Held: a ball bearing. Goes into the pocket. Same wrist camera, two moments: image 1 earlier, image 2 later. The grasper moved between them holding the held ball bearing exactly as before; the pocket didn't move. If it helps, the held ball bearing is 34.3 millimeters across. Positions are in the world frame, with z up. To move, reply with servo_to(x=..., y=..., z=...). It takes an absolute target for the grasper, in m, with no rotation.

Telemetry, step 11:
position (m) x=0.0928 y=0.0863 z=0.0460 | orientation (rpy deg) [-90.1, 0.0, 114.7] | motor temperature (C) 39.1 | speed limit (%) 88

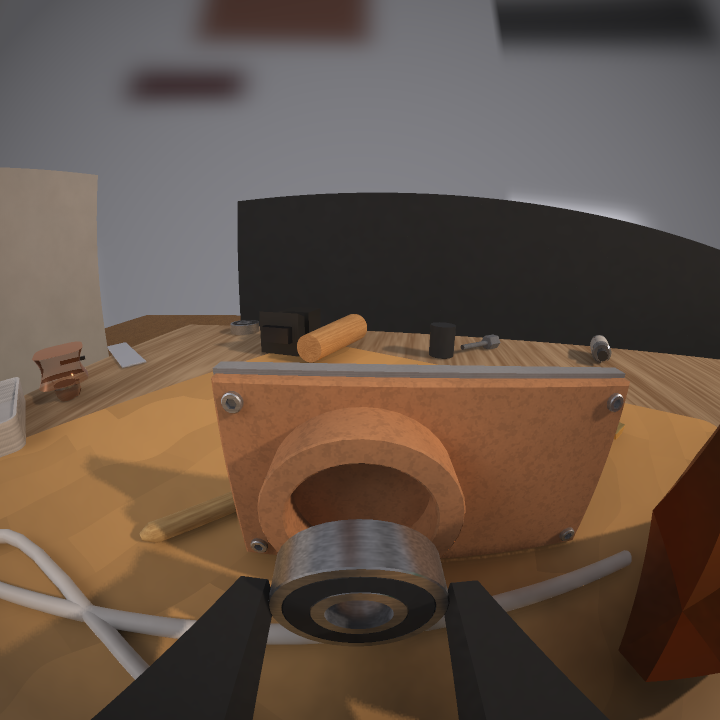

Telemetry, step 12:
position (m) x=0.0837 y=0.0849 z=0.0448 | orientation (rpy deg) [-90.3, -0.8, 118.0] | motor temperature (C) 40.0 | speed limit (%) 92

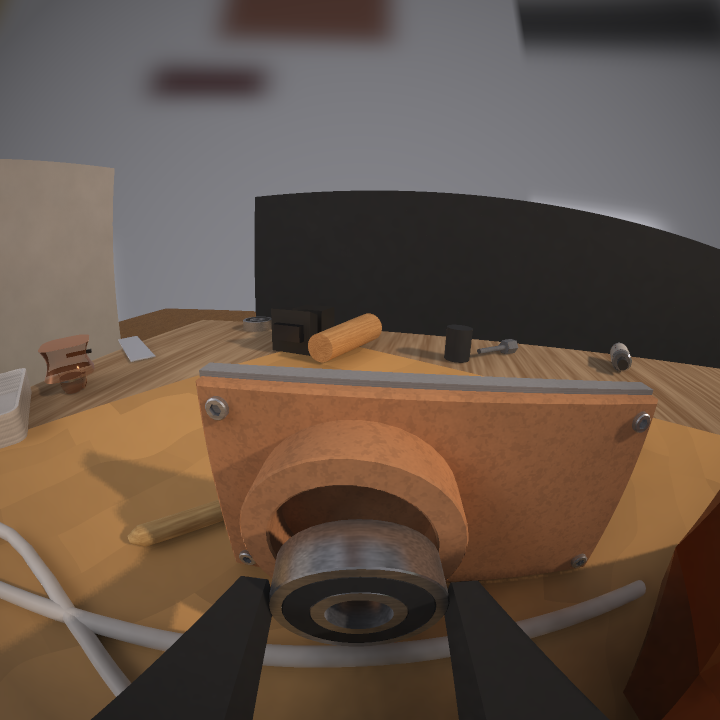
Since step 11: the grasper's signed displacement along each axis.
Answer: x=-0.0091 y=-0.0014 z=-0.0012
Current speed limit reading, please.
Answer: 92%
